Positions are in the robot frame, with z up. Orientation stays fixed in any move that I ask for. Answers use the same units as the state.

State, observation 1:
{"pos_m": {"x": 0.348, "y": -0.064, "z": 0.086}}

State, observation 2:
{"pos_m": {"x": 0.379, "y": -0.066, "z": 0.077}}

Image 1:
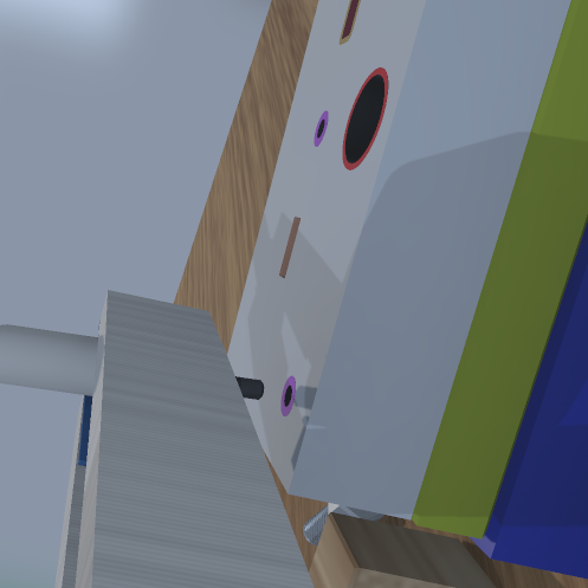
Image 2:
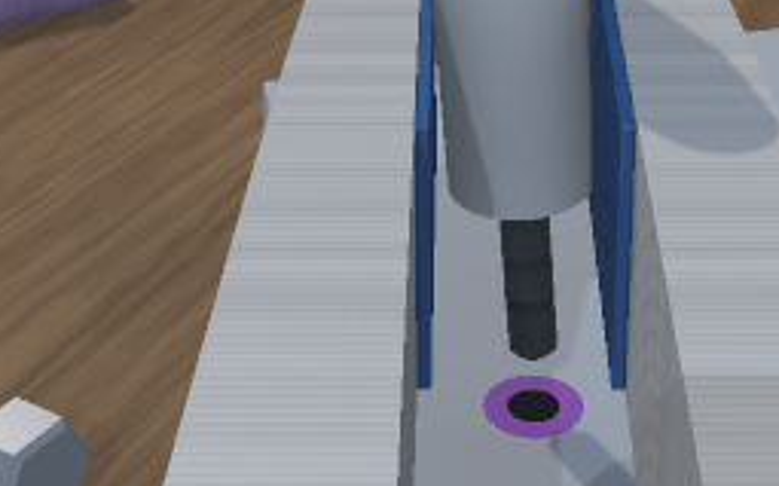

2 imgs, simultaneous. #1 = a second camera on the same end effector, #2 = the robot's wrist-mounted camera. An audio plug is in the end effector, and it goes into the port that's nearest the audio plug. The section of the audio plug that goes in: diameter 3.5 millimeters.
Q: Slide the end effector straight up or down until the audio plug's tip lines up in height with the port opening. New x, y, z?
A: {"x": 0.379, "y": -0.066, "z": 0.072}
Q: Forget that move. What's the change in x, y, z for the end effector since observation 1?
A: {"x": 0.031, "y": -0.002, "z": -0.009}
